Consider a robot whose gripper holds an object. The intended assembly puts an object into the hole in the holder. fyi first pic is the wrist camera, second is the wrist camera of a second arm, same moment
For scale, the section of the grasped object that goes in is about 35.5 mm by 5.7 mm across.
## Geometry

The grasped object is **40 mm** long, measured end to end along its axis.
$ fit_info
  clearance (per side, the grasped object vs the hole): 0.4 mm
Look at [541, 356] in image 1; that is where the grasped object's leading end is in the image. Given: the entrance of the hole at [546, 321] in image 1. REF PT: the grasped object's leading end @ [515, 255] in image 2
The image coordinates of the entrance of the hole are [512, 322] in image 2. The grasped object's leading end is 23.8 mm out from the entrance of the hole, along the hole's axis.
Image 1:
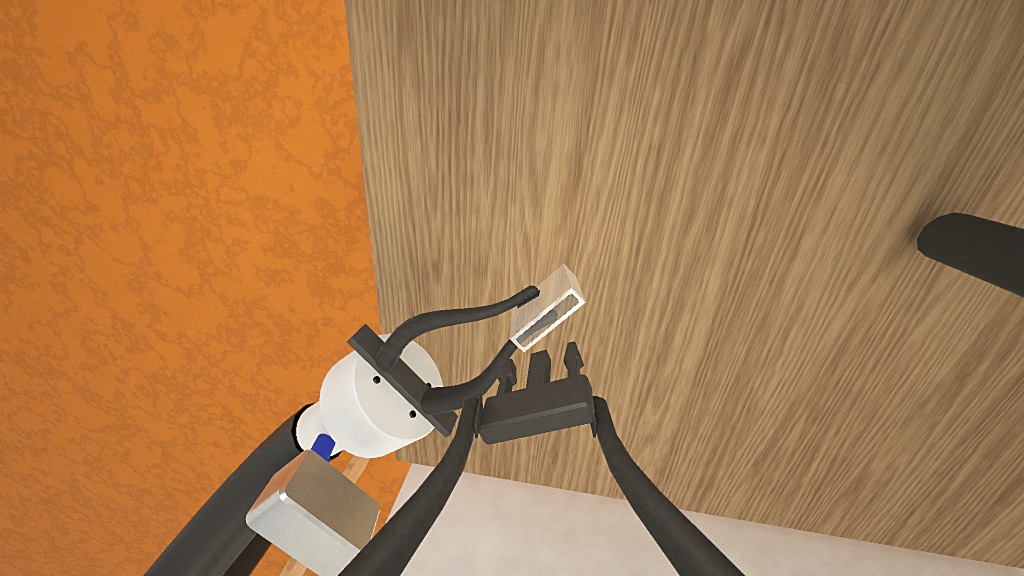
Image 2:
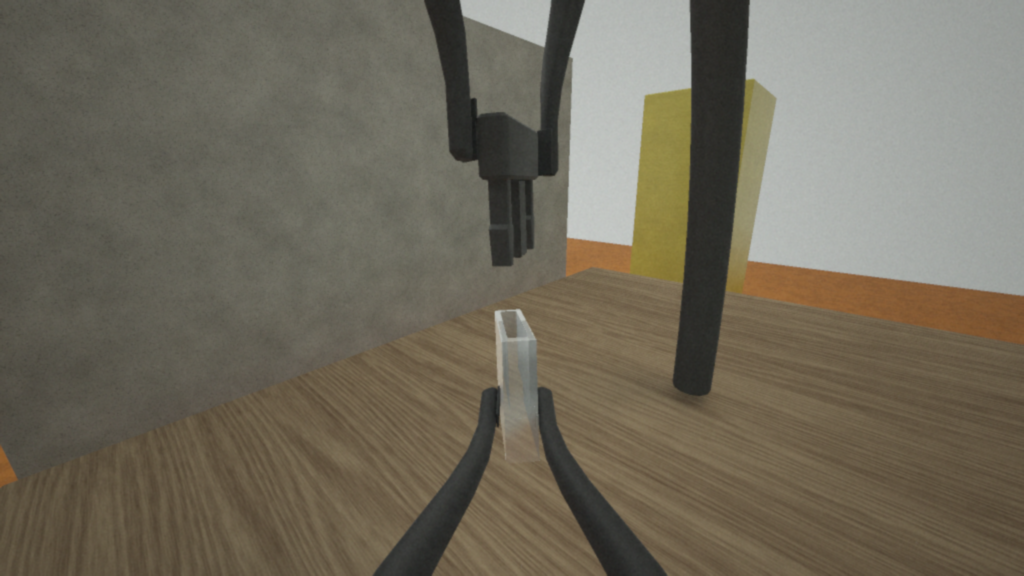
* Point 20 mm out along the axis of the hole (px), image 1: [549, 341]
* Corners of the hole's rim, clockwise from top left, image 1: [515, 339], [571, 292], [580, 302], [524, 348]
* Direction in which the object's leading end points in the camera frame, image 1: [0.13, -0.38, 0.91]
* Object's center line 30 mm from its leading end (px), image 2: [512, 158]
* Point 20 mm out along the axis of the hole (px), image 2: [510, 265]
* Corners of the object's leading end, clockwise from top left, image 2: [491, 266], [519, 247], [534, 247], [510, 266]
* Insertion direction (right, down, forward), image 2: [0.03, 0.99, 0.14]
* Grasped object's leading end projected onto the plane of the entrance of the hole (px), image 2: [518, 326]
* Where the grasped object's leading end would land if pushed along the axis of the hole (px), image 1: [539, 330]

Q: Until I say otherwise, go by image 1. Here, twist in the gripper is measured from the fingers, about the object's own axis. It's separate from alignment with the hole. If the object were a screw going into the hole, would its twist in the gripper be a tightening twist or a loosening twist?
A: It would be a loosening twist of 20.1 degrees.

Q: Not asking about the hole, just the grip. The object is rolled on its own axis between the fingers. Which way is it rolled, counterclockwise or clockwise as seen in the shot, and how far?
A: Counterclockwise, 20.1°

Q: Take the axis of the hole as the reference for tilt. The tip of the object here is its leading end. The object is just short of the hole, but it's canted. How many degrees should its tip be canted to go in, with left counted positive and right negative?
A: +5.6°

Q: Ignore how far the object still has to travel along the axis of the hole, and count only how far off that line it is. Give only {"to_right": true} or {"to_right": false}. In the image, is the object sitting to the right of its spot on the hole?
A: {"to_right": false}

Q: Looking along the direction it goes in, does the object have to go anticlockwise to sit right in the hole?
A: Yes

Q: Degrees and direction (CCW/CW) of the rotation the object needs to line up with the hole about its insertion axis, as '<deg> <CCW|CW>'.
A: 21.4 CCW

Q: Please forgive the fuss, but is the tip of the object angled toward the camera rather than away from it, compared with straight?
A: Yes

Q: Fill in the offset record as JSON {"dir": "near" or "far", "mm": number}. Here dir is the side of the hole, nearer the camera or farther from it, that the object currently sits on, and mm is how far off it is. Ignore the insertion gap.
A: {"dir": "far", "mm": 5}

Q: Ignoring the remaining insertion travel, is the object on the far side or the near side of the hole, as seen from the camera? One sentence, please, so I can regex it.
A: It is on the far side.
